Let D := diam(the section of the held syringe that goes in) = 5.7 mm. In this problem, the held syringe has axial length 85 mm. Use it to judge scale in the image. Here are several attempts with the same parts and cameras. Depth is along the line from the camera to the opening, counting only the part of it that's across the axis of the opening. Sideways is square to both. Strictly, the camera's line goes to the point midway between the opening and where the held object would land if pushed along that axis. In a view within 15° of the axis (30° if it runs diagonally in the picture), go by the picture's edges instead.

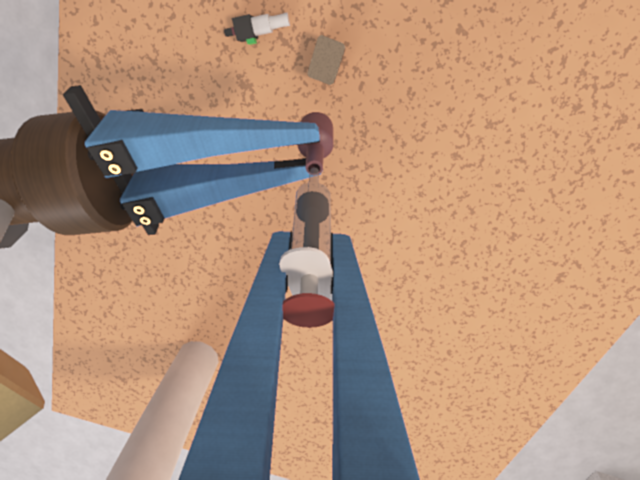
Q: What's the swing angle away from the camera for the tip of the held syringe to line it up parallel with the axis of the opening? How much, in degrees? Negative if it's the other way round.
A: 0
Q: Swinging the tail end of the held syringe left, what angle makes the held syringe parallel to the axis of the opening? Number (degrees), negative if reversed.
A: 0
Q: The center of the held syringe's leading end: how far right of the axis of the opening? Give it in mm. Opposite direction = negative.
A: 0
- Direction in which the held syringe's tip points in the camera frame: [0.01, -0.72, 0.69]
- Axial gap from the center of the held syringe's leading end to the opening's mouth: 2 mm

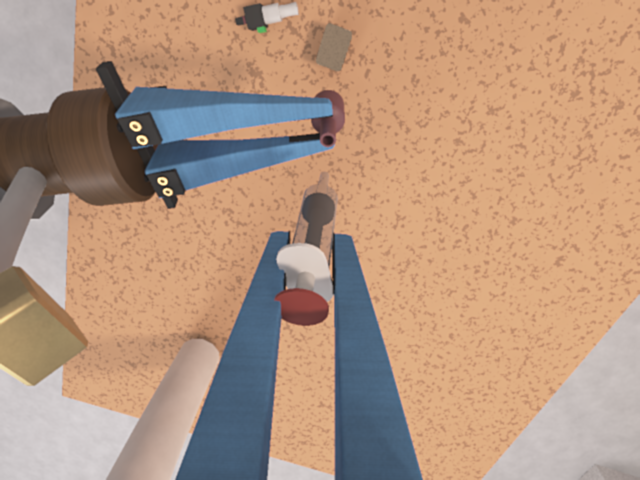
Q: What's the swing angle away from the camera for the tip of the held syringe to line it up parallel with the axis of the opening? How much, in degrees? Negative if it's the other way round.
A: -3
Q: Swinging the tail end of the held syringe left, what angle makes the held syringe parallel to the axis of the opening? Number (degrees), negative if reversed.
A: -5
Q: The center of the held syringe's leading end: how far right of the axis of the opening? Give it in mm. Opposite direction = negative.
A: -2
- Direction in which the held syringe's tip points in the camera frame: [0.11, -0.68, 0.72]
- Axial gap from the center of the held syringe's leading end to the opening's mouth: 25 mm

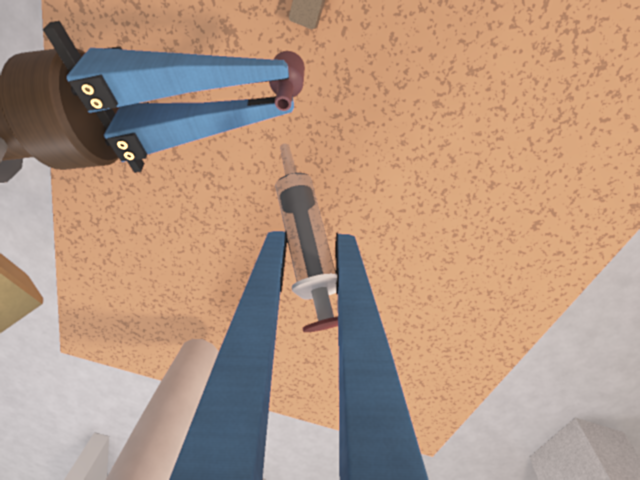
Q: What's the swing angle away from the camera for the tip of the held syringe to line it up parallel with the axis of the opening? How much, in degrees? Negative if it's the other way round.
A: 15
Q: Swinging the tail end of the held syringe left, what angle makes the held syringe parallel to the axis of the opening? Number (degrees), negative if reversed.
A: 18
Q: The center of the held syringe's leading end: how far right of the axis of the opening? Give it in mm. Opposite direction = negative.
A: 4
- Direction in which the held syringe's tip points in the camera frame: [-0.23, -0.91, 0.34]
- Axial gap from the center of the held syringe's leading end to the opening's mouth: 45 mm

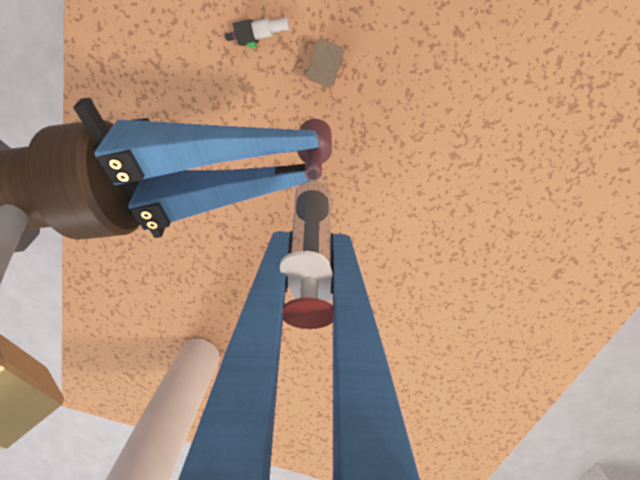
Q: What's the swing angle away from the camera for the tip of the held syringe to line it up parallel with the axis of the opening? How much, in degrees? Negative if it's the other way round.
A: 2
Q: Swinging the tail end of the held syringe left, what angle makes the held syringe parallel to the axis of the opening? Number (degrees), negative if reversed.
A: 0
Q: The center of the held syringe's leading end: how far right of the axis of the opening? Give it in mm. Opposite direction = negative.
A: 0
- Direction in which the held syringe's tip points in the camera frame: [0.01, -0.75, 0.66]
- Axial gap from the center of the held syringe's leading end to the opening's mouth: 7 mm

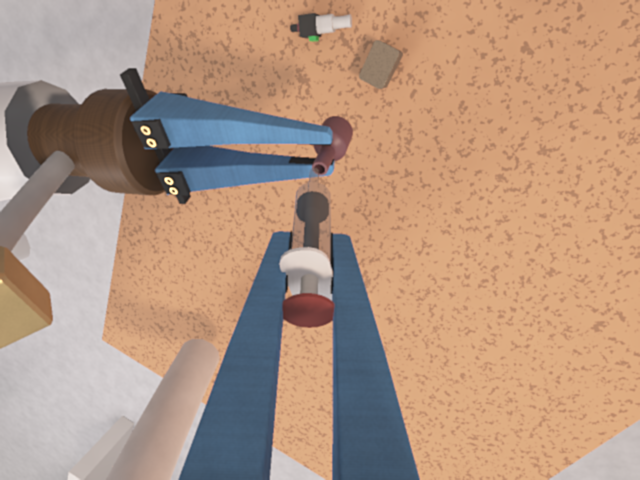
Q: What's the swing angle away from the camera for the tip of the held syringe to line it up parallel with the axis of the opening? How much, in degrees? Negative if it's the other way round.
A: -6
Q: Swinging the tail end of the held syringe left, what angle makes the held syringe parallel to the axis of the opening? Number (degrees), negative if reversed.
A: 13
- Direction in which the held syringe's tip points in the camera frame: [0.01, -0.72, 0.69]
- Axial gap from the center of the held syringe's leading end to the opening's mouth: 14 mm

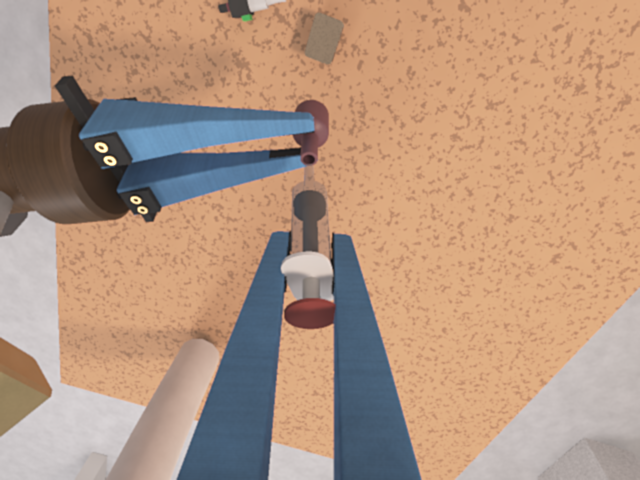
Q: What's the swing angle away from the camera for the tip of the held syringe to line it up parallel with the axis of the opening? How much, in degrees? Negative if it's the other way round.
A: -1
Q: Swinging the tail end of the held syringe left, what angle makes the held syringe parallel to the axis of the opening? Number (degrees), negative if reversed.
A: 3
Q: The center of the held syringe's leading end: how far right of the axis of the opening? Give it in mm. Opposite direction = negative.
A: 0
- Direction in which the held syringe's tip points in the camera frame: [-0.03, -0.76, 0.65]
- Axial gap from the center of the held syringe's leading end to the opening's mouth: 6 mm

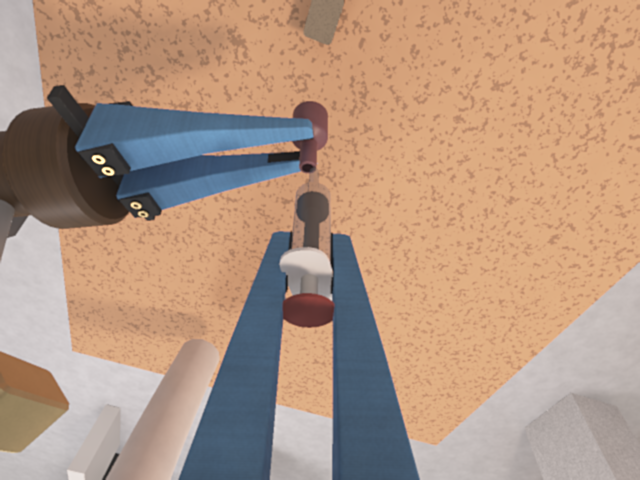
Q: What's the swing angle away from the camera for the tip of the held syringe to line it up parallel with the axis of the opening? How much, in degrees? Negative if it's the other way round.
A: -11
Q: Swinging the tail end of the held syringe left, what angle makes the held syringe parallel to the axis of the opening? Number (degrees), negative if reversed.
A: 0
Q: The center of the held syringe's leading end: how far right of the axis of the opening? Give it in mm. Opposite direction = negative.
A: 3
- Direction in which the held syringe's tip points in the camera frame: [0.01, -0.72, 0.69]
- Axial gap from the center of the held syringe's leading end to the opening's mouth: 2 mm

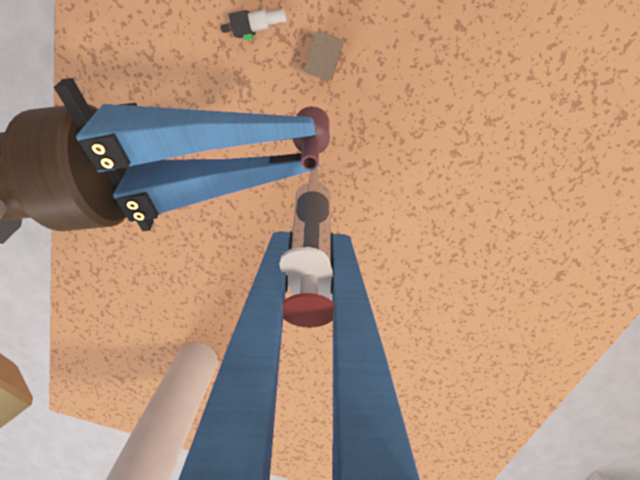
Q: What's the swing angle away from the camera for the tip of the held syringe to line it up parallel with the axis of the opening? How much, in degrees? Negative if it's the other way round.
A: 0
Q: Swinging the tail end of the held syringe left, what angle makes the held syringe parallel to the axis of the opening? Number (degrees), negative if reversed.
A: 0
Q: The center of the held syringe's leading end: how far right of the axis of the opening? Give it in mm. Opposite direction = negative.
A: 2
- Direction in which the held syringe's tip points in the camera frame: [0.01, -0.72, 0.70]
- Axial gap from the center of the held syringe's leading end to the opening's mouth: 2 mm
